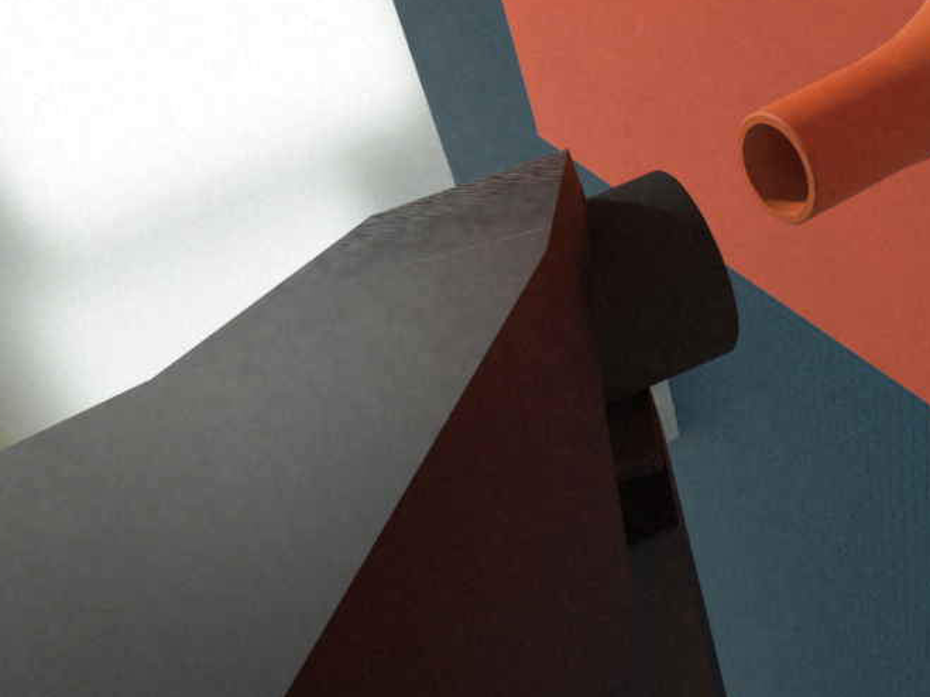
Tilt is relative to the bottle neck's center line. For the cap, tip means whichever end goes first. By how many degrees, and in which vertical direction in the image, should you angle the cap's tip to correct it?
5° up

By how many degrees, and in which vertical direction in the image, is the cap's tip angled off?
5° down

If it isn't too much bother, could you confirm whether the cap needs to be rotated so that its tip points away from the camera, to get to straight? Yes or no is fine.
Yes

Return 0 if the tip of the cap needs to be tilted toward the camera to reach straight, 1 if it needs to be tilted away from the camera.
1

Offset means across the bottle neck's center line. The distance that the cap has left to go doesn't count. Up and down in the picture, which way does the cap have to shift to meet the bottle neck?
Up

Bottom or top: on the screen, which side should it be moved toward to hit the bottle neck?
top

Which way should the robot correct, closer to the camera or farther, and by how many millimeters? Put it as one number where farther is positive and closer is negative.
-2 mm

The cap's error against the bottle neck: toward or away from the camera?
Away

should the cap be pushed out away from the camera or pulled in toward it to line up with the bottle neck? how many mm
pulled in toward the camera, 2 mm
